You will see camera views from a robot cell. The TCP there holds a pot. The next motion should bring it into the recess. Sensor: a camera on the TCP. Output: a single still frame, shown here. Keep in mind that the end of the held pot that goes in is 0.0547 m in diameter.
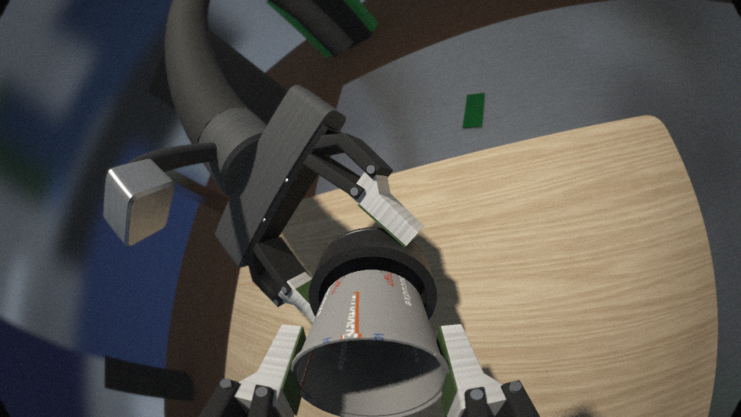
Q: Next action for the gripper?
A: It's lined up and straight, so slide it straight in.
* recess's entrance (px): (372, 303)
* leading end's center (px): (372, 311)
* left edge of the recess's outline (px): (318, 300)
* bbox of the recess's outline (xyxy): [318, 256, 426, 339]
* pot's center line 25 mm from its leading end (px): (371, 345)
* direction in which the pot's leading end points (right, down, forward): [0.03, -0.32, 0.95]
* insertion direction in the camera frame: [0.03, -0.32, 0.95]
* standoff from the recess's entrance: 7 mm
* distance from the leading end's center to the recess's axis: 0 mm
